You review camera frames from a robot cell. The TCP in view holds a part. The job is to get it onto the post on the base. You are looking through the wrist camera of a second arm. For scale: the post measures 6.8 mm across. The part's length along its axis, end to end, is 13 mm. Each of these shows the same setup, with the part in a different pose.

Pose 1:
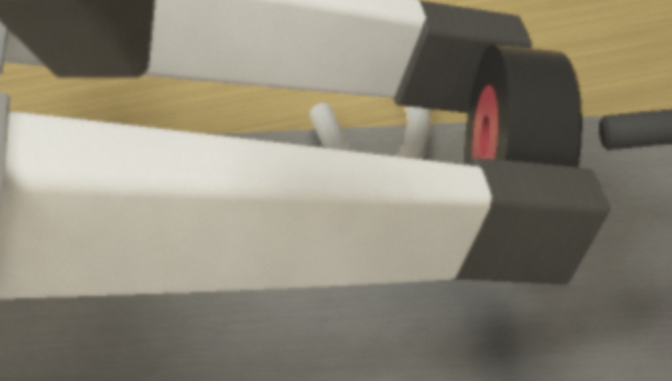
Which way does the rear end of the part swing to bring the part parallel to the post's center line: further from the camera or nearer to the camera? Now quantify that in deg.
7° further
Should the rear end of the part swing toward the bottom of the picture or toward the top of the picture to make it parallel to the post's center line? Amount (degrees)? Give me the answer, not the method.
10° down
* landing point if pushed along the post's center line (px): (605, 136)
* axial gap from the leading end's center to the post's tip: 9.7 mm

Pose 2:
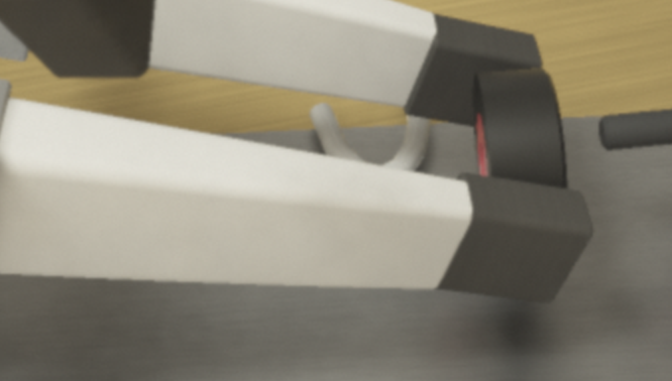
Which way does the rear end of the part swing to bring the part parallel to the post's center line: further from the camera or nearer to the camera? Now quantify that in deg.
2° nearer
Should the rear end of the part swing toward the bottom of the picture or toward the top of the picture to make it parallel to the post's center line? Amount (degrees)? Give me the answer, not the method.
1° down
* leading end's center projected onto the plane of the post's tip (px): (603, 152)
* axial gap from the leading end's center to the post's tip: 9.7 mm

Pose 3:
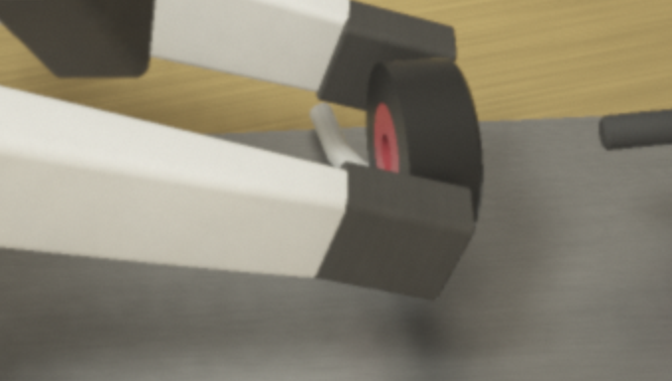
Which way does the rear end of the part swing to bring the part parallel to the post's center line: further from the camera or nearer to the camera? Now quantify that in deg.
11° further
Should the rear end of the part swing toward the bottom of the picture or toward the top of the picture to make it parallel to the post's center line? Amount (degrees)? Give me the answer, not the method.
0°
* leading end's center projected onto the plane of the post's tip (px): (601, 132)
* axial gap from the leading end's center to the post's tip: 27.9 mm
